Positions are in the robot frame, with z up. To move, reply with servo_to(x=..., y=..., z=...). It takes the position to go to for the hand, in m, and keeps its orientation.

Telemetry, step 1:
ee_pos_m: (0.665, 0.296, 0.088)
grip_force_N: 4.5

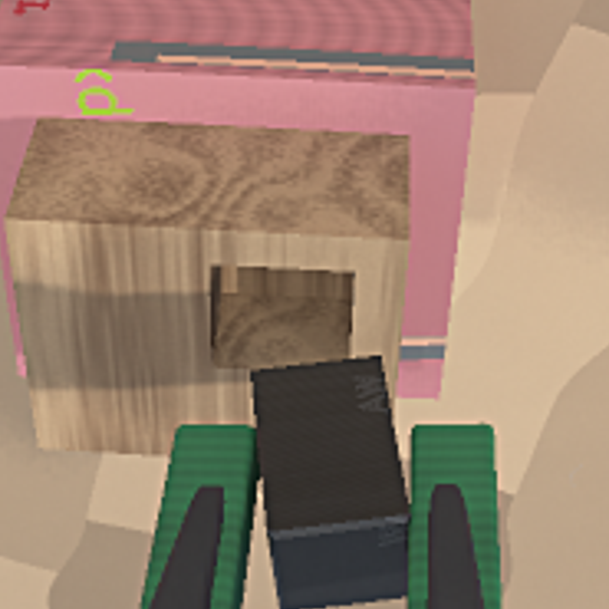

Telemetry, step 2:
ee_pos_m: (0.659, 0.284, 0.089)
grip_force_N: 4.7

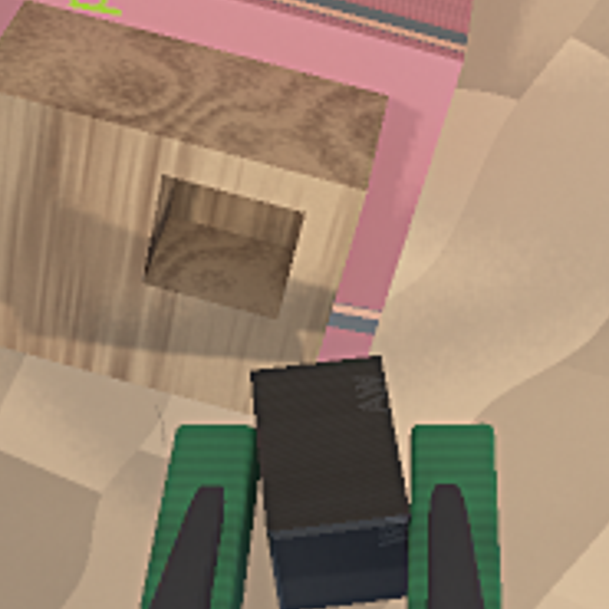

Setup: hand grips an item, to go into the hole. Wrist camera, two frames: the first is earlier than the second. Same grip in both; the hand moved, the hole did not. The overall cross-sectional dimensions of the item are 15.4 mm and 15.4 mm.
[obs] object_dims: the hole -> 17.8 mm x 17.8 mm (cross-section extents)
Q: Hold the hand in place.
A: servo_to(x=0.659, y=0.284, z=0.089)

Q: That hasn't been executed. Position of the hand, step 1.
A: (0.665, 0.296, 0.088)
